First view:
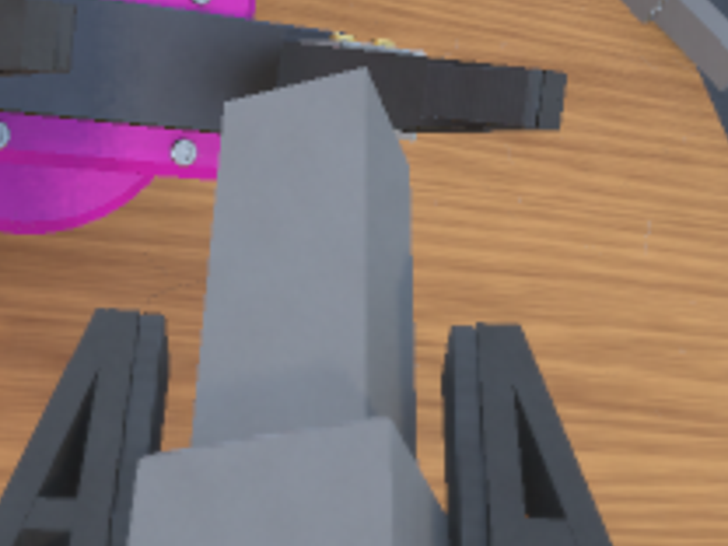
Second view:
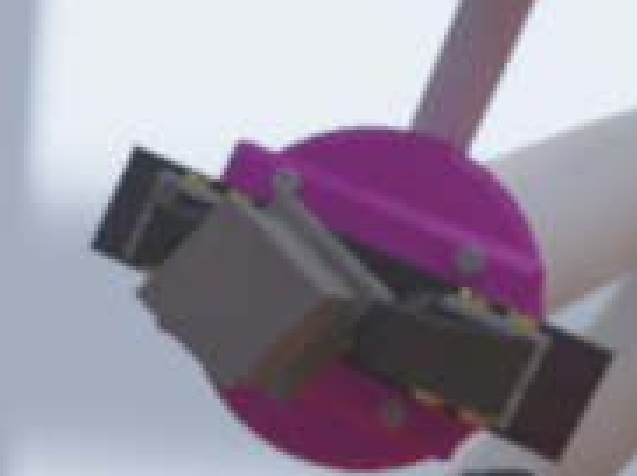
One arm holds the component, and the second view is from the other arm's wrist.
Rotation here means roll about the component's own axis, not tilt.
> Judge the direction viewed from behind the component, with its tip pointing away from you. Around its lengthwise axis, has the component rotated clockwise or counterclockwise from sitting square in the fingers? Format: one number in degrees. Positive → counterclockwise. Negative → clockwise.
21
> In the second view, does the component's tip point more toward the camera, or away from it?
toward
